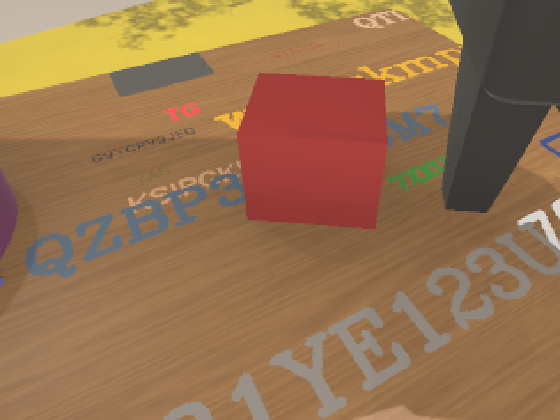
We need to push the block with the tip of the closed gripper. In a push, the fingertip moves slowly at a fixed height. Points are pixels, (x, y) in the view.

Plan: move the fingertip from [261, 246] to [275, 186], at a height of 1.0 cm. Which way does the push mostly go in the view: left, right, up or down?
up

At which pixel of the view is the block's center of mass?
[315, 149]

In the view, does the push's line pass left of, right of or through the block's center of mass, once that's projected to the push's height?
Left of it

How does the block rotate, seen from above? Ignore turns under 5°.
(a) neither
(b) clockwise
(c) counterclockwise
b
